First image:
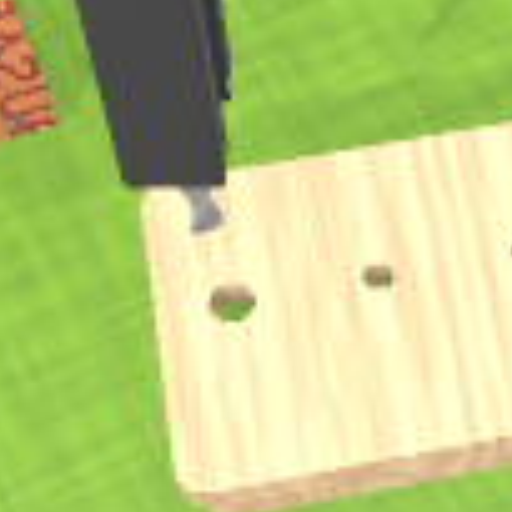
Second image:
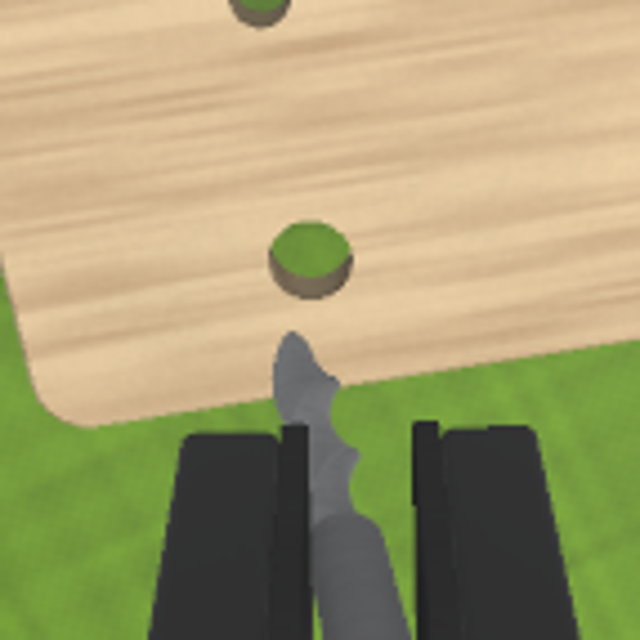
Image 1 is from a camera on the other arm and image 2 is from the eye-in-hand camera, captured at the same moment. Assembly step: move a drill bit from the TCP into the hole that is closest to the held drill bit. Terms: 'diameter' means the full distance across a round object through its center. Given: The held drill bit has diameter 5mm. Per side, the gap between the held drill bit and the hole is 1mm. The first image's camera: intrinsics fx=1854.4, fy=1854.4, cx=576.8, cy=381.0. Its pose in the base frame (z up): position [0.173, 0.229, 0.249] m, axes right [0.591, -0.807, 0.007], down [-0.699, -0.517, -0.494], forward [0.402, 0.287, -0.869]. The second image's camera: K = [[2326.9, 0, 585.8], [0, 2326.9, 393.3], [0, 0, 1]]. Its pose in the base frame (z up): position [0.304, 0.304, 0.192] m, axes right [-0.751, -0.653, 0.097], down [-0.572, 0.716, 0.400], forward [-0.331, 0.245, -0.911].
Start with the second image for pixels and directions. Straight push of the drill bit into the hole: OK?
No. Swing the drill bit's back end 6° left, pivoting on its leading end. Then guide it straight in.
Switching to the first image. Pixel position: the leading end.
(206, 224)
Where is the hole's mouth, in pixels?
(232, 302)
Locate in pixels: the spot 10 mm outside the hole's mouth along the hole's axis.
(221, 266)
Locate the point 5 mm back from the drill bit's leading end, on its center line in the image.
(200, 207)
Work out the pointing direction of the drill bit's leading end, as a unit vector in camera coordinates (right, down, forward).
[-0.02, 0.40, 0.92]
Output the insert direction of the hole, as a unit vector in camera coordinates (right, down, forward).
[-0.01, 0.49, 0.87]
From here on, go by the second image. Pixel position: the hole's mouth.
(310, 260)
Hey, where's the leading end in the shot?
(300, 360)
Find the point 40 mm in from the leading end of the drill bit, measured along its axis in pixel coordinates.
(361, 614)
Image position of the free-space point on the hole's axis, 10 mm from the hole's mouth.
(309, 304)
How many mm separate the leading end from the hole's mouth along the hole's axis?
20 mm
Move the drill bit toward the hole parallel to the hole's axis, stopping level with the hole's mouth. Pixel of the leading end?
(304, 267)
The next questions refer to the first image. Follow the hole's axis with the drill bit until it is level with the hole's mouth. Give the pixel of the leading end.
(228, 299)
